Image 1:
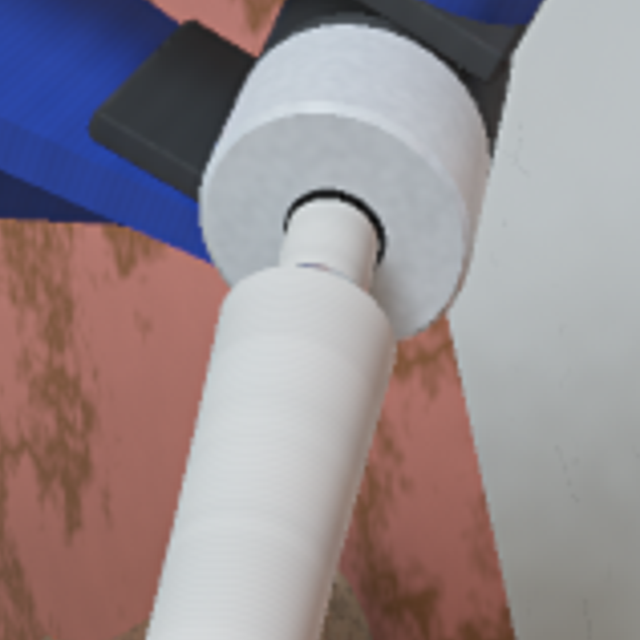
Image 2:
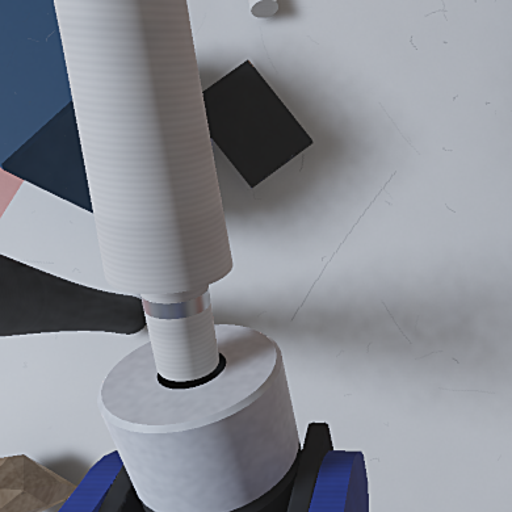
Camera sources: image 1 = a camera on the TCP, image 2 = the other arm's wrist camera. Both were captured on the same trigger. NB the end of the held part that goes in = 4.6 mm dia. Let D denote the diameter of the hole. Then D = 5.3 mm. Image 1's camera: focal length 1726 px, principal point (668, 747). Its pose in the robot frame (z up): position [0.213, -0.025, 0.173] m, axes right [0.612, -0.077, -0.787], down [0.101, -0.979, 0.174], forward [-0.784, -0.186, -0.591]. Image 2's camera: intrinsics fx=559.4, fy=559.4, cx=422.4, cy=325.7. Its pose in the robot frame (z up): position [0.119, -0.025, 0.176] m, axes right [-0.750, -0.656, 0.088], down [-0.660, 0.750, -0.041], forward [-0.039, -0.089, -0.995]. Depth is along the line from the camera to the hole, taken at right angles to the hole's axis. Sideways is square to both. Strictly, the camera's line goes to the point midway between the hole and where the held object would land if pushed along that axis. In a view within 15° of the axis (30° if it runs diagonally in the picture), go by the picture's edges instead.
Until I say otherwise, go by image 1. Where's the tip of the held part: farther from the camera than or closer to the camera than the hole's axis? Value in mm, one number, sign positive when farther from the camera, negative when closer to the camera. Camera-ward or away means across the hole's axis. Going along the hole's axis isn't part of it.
0
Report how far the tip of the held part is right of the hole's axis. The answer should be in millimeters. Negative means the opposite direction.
0
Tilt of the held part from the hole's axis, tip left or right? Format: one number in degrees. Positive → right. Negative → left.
-2.6
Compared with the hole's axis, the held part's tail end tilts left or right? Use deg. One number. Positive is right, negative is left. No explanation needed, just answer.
2.6
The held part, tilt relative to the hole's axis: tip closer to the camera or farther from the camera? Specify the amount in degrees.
closer, 5.4°
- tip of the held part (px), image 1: (333, 236)
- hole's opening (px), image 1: (335, 236)
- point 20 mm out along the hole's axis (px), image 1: (259, 465)
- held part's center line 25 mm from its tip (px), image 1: (246, 586)
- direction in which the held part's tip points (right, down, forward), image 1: [0.03, -0.78, 0.63]
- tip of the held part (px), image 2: (188, 365)
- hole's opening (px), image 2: (192, 368)
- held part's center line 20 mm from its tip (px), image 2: (140, 96)
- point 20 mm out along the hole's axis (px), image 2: (107, 105)
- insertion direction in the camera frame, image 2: [0.04, 0.84, 0.53]
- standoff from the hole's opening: 0 mm
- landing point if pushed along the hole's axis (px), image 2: (190, 369)
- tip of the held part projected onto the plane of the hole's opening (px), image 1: (334, 233)
